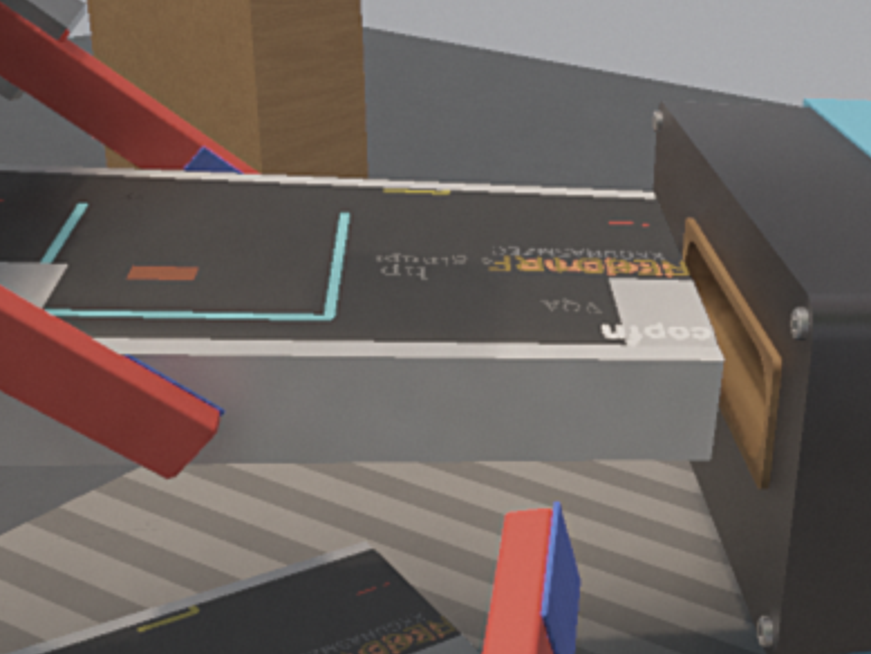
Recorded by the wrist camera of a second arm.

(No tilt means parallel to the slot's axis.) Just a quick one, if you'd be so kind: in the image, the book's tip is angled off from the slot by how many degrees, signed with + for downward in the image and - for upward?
+1.5°
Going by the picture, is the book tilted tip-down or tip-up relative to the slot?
tip-down
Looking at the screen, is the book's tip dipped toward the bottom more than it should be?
Yes
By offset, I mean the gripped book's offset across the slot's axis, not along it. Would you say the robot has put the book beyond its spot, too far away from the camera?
No
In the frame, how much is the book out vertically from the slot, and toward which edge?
6.0 mm, toward the top edge
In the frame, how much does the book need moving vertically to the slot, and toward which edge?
6.0 mm, toward the bottom edge
